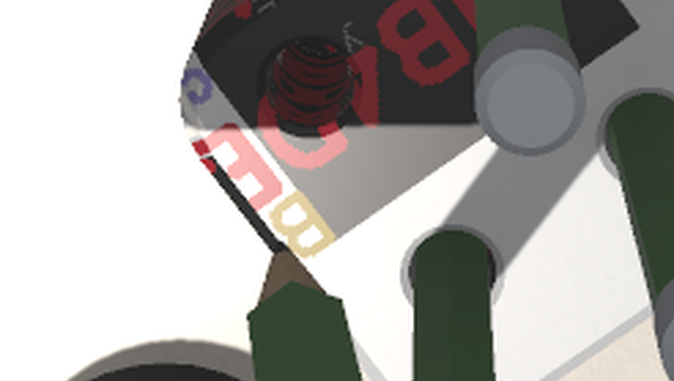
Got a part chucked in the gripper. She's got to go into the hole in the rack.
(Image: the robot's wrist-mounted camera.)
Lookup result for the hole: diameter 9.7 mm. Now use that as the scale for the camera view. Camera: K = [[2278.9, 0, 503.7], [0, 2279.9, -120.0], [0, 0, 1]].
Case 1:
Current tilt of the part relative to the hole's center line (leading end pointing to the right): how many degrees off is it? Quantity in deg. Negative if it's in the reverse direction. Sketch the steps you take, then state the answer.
Leading end at (280, 245)
20 mm back along its center line: (297, 330)
If it were straight, that would be at (264, 328)
The difference has a component of 32.7 px to the right
At about 12.28 px/mm, that's 32.7 / 12.28 = 2.7 mm
Its rear end leans asin(2.7 / 20) = 8° that way, so its leading end points to the left
=> -8

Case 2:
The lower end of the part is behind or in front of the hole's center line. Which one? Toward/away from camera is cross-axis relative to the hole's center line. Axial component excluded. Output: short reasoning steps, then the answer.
Leading end at (280, 245), hole at (309, 87)
Gap along the axis ≈ 41.9 mm
Pushed straight in, it lands at (306, 114)
Its miss has a component of 27.6 px away from the viewer
Scale that way ≈ 8.94 px/mm
Offset = 27.6 / 8.94 = 3.1 mm
=> behind
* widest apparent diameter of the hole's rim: 90 px
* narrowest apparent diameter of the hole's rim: 86 px
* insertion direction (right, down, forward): [-0.03, -0.18, 0.98]
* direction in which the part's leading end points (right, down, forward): [-0.16, -0.19, 0.97]
